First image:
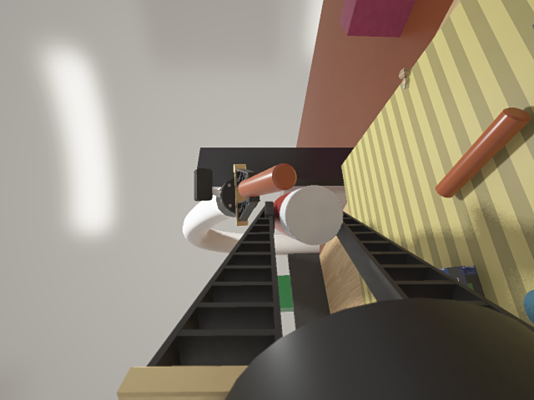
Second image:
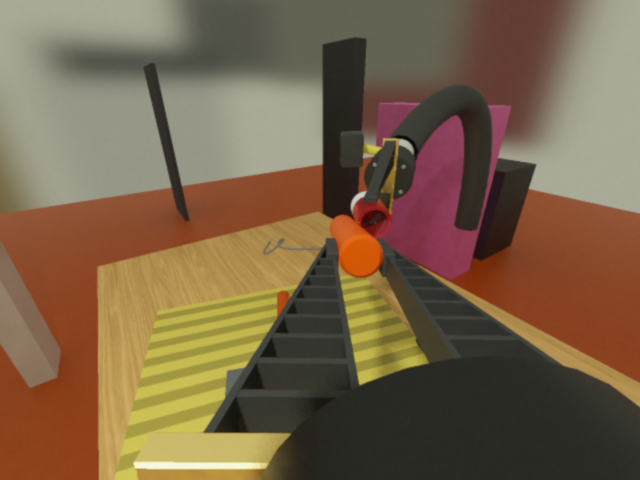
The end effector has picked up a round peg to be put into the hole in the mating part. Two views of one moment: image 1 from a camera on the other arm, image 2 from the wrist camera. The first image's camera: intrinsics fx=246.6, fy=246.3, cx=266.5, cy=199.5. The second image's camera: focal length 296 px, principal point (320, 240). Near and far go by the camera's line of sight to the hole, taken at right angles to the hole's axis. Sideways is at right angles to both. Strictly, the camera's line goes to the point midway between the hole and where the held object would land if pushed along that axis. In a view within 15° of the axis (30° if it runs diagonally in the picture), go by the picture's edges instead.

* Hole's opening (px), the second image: (374, 223)
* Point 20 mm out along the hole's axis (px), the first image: (286, 214)
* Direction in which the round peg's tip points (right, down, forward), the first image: [0.35, -0.05, -0.93]
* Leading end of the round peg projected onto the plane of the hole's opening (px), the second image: (341, 222)
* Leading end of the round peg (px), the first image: (285, 176)
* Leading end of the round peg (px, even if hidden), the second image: (342, 227)
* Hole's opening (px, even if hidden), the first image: (291, 214)
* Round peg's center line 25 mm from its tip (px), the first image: (273, 180)
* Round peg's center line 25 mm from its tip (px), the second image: (345, 231)
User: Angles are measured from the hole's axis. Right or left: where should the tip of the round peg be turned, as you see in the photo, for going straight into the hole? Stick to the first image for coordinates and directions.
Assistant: left
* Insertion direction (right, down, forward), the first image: [0.13, -0.05, -0.99]
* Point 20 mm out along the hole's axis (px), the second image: (378, 231)
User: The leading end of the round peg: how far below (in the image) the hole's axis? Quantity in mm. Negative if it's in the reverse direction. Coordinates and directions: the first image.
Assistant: -31
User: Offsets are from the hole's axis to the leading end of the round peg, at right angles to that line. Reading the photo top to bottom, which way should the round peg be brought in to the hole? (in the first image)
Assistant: Toward the bottom
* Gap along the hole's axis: 14 mm
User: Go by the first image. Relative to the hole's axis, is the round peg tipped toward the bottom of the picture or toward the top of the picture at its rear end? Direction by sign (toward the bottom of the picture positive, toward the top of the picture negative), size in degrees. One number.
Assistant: 0
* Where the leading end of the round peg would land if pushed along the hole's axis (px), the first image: (289, 173)
